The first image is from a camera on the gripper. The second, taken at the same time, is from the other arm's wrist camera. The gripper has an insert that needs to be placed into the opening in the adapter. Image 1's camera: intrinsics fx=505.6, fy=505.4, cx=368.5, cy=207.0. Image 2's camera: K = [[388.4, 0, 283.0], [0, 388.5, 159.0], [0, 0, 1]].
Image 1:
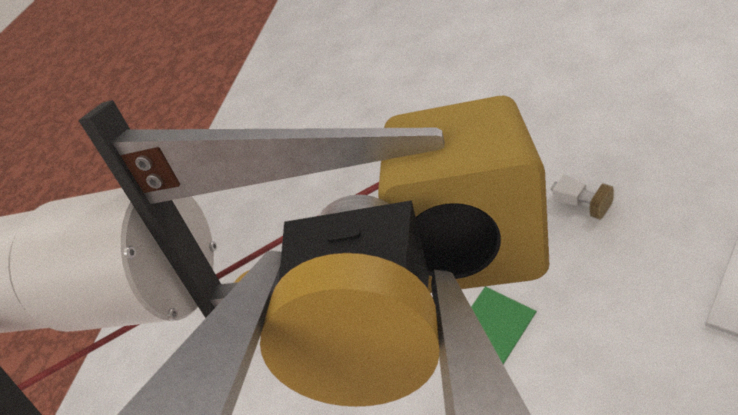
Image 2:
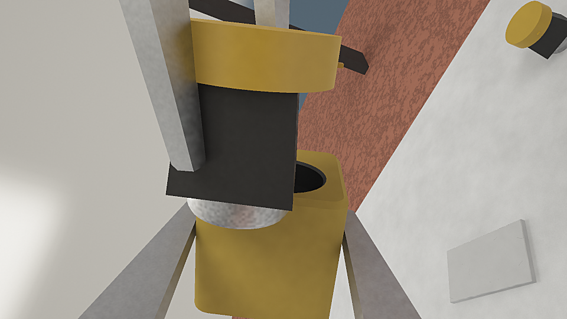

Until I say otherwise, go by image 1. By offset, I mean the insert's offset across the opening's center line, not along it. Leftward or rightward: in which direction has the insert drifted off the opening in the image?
Leftward
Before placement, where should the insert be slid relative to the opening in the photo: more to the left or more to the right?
It should be slid more to the right.
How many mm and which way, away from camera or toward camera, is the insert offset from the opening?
5.7 mm toward the camera.
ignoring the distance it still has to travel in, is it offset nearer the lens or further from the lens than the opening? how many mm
nearer the lens, 5.7 mm
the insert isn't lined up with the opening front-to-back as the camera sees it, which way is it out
forward, toward the camera
